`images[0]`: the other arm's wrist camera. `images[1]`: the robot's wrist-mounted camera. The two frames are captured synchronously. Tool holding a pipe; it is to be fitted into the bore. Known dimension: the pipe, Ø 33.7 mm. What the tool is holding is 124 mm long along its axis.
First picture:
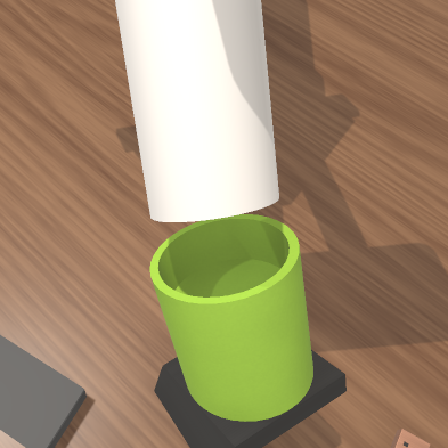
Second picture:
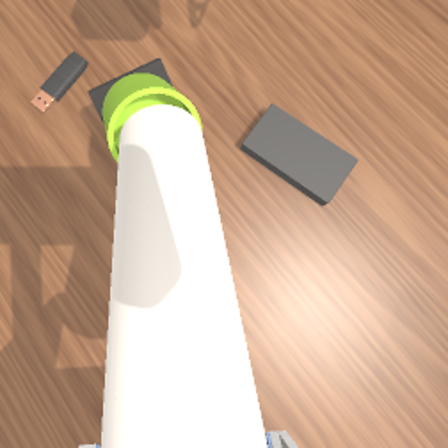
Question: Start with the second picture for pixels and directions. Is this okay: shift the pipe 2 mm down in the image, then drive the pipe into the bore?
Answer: No. Swing the pipe's back end 7° right and 19° up in the image, pivoting on its leading end. Then make that move, and push it straight in.
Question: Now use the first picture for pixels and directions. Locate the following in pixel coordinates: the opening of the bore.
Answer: (220, 254)
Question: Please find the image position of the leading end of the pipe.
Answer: (212, 206)
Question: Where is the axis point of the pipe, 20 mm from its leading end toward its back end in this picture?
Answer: (202, 130)
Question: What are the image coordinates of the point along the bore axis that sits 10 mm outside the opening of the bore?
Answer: (214, 226)
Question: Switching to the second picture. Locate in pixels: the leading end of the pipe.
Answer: (161, 140)
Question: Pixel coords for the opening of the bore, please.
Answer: (155, 134)
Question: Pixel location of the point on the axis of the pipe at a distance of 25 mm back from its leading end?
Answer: (164, 179)
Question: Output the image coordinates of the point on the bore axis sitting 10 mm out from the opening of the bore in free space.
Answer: (159, 140)
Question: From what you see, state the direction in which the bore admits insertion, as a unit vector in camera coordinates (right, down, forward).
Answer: [-0.17, -0.24, 0.96]
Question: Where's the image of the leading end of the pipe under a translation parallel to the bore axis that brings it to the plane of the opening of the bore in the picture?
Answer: (154, 129)
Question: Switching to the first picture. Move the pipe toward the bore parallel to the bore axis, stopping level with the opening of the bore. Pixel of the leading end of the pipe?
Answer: (224, 258)
